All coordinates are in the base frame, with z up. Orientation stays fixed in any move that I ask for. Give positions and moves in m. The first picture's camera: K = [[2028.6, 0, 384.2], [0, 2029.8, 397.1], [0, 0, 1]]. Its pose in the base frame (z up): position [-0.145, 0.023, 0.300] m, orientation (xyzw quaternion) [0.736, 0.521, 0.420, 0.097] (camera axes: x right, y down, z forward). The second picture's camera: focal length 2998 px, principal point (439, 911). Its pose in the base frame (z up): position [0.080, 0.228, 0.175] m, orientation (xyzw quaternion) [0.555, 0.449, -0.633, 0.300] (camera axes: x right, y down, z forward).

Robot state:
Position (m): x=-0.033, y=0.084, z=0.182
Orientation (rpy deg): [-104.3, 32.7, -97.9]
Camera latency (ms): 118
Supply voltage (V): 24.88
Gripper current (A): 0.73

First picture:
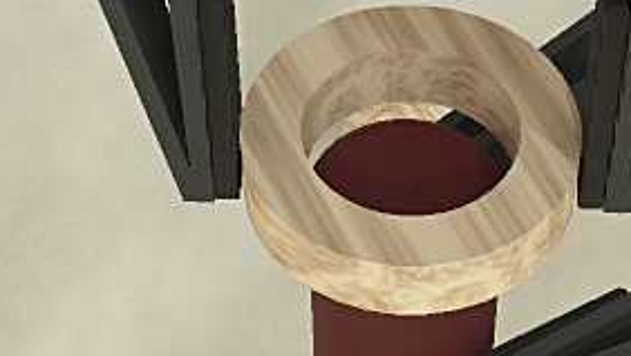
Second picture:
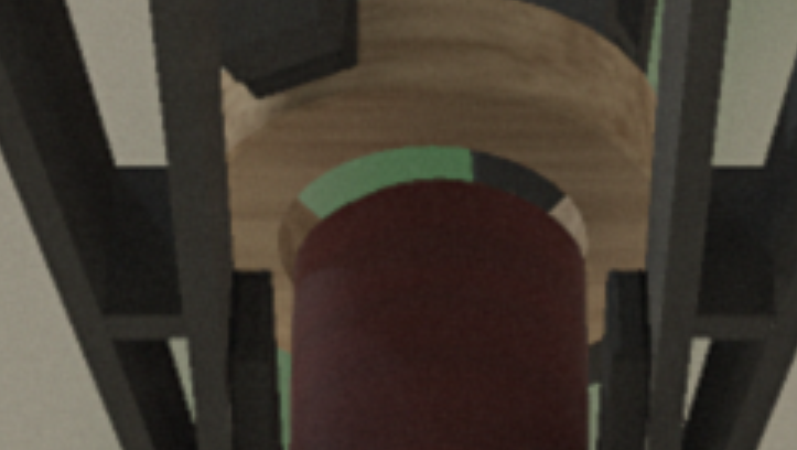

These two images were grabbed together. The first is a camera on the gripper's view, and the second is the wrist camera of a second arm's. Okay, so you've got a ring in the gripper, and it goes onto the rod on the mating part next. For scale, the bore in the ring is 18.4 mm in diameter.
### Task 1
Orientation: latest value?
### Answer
[-104.3, 32.7, -97.9]
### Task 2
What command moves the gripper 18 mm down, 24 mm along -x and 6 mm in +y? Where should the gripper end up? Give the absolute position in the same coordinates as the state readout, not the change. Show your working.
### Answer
Now at x=-0.033, y=0.084, z=0.182
Move by x=-0.024, y=0.006, z=-0.018
x: -0.033 - 0.024 = -0.057
y: 0.084 + 0.006 = 0.090
z: 0.182 - 0.018 = 0.164
Answer: x=-0.057, y=0.090, z=0.164
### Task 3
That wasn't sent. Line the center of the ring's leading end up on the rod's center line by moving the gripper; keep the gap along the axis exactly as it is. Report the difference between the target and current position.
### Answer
x=0.000, y=0.000, z=0.000
